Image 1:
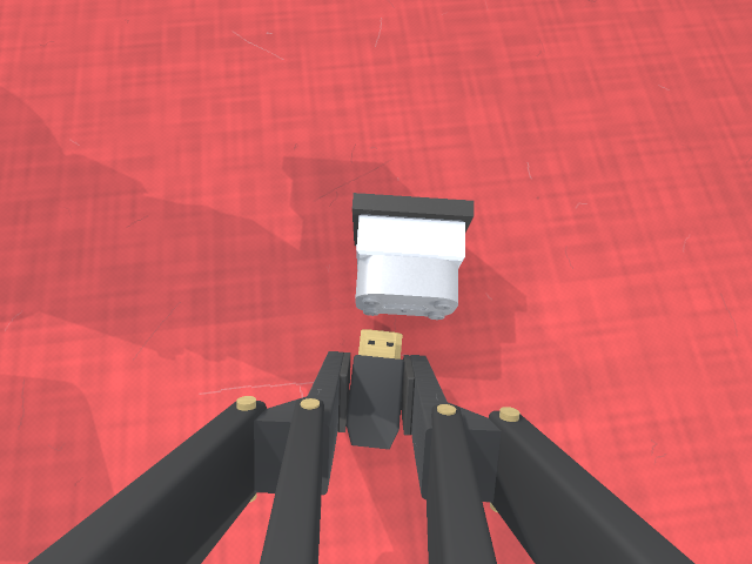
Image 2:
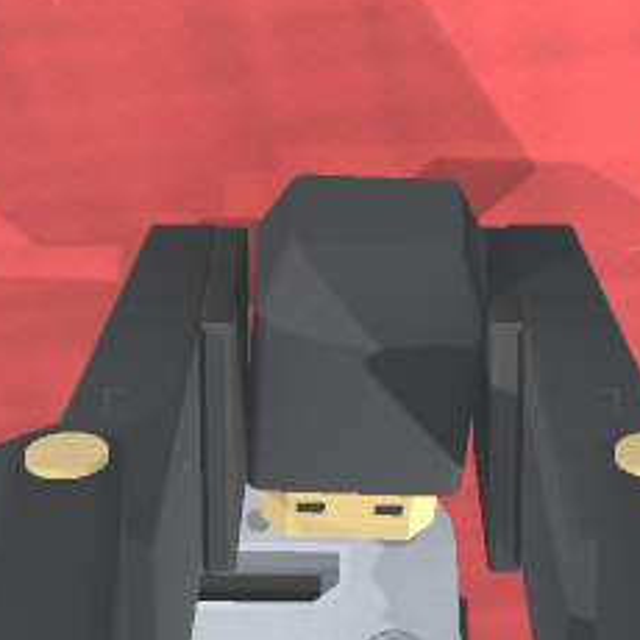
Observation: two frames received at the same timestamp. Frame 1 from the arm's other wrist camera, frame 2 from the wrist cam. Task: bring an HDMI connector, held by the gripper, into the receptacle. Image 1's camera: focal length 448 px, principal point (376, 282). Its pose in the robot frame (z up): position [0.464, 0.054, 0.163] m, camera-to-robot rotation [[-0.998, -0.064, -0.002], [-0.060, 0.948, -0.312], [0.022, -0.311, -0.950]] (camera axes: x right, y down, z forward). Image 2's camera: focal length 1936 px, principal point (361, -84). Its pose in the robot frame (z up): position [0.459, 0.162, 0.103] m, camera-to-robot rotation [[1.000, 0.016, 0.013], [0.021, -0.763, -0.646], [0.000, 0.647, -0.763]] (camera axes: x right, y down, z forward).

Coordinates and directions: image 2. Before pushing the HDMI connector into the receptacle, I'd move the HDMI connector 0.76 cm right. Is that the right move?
No. That move goes the wrong way. Swing the HDMI connector's tail end 2 deg left, pivoting on its tip. Move the HDMI connector 0.76 cm left. Then push it straight in.
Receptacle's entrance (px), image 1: (405, 307)
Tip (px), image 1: (381, 332)
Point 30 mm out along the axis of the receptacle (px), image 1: (401, 396)
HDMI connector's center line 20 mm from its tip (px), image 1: (375, 392)
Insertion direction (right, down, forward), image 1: [0.06, -0.95, 0.31]
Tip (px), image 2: (346, 515)
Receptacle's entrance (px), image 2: (255, 576)
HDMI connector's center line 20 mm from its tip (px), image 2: (361, 361)
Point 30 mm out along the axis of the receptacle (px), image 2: (249, 357)
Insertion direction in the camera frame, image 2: [-0.02, 0.76, 0.65]
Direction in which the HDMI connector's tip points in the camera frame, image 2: [-0.06, 0.77, 0.63]
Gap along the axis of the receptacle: 0.92 cm
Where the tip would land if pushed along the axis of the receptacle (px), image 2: (345, 576)
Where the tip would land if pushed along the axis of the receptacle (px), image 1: (383, 305)
